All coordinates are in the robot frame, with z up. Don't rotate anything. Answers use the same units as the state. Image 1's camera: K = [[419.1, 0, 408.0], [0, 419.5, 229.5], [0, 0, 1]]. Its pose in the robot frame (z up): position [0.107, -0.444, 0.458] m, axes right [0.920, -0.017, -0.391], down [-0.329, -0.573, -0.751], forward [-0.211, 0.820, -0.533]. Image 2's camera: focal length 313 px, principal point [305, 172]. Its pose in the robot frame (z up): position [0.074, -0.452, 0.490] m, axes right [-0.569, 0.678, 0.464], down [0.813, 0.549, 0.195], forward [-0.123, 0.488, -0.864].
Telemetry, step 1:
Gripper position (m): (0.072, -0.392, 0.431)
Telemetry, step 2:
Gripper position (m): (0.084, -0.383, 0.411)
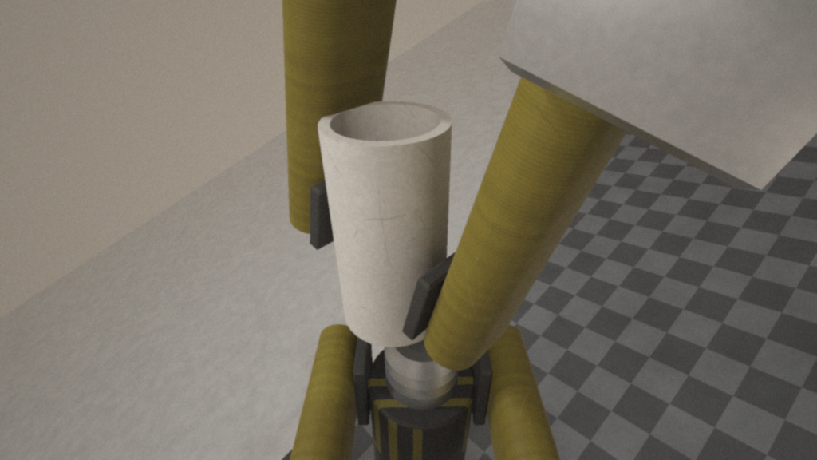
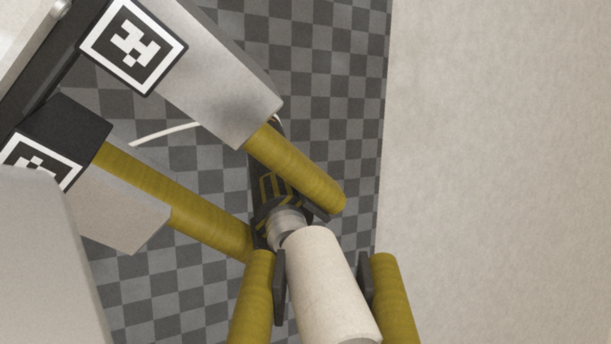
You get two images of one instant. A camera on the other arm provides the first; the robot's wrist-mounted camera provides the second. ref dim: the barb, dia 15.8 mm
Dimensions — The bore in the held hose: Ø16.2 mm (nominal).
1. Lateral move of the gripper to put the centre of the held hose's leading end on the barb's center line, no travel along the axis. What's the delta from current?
(0.005, -0.002, -0.002)
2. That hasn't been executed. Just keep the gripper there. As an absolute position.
(0.084, -0.383, 0.411)
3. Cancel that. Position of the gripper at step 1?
(0.072, -0.392, 0.431)
